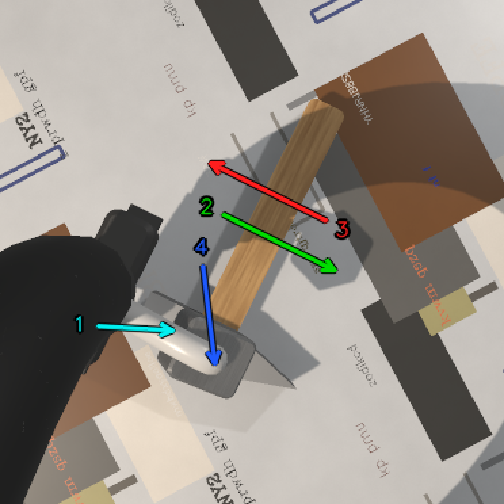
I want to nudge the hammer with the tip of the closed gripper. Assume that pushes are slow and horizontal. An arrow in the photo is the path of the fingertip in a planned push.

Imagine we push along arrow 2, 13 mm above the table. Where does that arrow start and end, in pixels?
From [223, 214] to [334, 270]

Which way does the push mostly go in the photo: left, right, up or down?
right

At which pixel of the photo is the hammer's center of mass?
[210, 329]

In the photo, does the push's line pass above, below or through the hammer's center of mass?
Above it

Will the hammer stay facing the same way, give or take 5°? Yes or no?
No
